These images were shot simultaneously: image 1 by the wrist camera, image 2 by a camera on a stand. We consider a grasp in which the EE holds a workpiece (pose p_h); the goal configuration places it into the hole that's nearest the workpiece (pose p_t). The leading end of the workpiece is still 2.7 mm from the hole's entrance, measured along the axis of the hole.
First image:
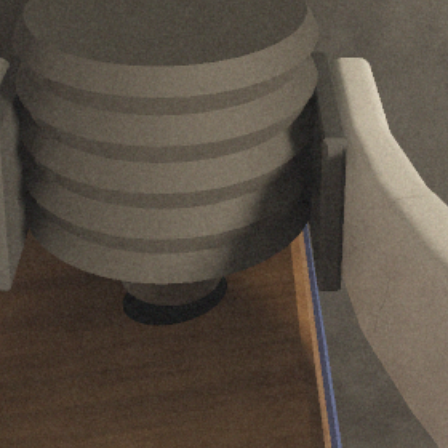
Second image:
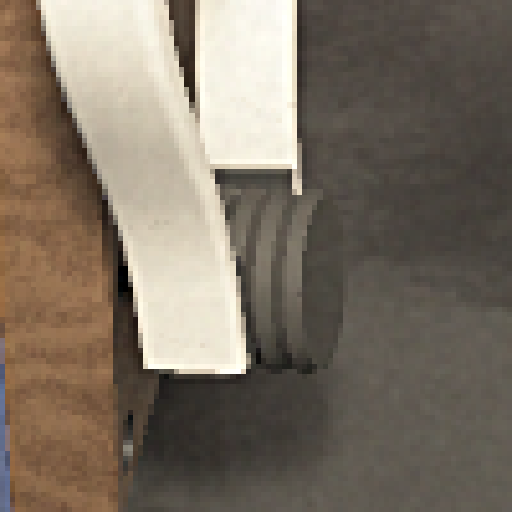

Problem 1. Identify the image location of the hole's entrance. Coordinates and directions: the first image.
[174, 294]
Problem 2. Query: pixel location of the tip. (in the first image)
[171, 273]
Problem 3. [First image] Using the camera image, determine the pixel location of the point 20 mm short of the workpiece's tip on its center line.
[168, 123]
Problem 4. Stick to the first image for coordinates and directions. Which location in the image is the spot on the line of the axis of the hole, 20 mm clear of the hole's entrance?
[144, 138]
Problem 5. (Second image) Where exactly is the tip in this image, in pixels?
[138, 274]
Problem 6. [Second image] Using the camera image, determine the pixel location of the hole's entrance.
[123, 272]
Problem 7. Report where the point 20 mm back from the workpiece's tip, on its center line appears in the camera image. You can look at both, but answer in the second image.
[244, 278]
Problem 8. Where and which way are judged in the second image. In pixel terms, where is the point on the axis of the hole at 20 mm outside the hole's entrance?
[234, 278]
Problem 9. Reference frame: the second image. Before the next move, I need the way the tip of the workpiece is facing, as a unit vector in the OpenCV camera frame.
[-0.88, -0.02, 0.47]
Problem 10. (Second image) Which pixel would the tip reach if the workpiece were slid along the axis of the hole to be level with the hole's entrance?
[123, 273]
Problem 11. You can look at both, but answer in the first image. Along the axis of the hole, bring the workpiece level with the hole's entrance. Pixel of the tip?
[175, 293]
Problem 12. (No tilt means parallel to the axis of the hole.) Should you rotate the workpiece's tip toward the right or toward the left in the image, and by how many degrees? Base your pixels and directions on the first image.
Toward the right, 8.5°
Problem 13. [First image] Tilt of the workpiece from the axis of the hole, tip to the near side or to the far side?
Far side
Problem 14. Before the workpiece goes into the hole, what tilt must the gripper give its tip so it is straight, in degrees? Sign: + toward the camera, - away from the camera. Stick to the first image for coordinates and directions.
+7.8°
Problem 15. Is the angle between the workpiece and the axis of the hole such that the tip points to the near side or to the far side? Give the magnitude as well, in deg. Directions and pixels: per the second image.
Far side, 11.5°
